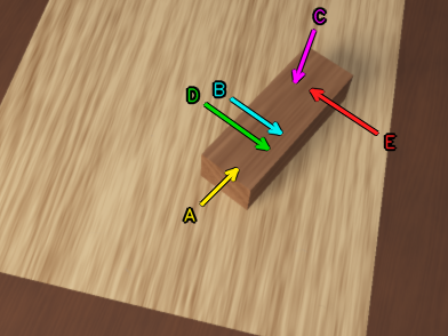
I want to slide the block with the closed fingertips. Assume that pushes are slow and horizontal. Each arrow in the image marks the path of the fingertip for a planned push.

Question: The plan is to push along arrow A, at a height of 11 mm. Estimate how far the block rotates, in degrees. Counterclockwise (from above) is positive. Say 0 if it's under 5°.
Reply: 0
